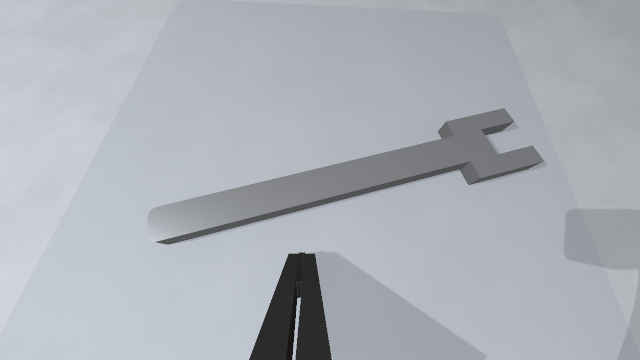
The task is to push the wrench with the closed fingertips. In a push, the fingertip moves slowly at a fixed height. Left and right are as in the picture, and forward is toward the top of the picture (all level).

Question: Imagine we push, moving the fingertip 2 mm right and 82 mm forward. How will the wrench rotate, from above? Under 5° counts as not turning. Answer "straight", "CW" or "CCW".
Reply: CW

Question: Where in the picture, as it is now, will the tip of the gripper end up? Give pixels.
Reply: [308, 152]
